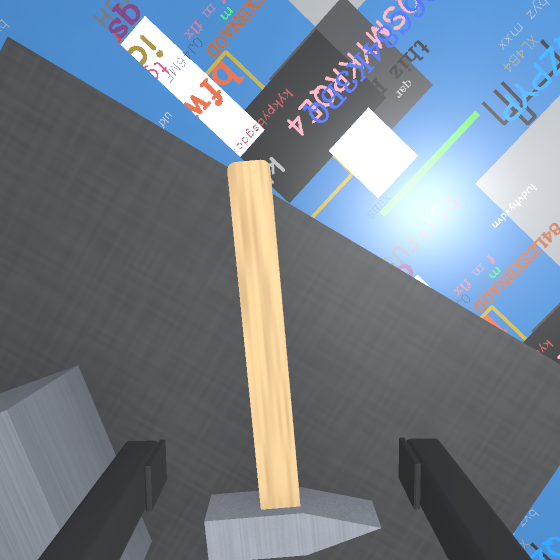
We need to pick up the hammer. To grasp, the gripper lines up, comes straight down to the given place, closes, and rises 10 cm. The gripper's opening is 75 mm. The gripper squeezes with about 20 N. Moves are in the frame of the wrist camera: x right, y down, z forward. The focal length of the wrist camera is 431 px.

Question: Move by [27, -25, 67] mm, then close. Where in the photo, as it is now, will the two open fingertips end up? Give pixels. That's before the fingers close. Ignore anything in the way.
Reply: [259, 348] and [416, 346]

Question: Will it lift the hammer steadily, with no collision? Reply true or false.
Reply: false

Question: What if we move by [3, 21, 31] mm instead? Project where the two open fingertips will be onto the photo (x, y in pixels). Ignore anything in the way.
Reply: [196, 478] and [385, 477]

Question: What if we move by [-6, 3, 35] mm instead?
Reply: [175, 432] and [360, 430]

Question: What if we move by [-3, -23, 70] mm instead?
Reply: [198, 352] and [353, 350]

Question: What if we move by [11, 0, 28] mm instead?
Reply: [215, 429] and [408, 427]

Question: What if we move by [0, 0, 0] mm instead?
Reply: [165, 459] and [397, 457]

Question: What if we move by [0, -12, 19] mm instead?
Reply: [180, 405] and [384, 404]

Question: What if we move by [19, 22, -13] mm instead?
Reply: [221, 552] and [476, 550]
